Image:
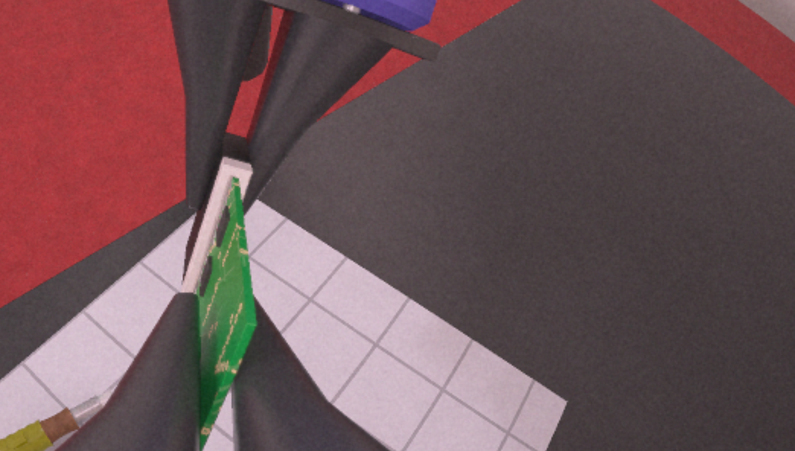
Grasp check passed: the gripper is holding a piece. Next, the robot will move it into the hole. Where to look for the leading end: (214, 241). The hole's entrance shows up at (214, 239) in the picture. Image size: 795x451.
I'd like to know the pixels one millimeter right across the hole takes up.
3.6
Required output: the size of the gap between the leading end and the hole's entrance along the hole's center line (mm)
8.4
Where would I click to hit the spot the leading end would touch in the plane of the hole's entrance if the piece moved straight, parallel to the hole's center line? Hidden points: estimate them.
(214, 227)
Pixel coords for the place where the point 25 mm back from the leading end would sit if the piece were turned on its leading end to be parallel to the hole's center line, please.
(214, 289)
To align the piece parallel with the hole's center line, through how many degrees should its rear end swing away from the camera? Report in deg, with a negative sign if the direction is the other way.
0
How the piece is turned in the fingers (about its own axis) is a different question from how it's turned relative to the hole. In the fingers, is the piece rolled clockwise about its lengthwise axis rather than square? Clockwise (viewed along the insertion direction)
Yes
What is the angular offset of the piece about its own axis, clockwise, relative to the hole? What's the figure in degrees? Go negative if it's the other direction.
0
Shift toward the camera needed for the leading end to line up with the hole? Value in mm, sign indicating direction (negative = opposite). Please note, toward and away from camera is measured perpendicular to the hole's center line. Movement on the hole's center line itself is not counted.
-3.6
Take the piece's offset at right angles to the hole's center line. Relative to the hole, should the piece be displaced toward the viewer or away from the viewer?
Away from the viewer
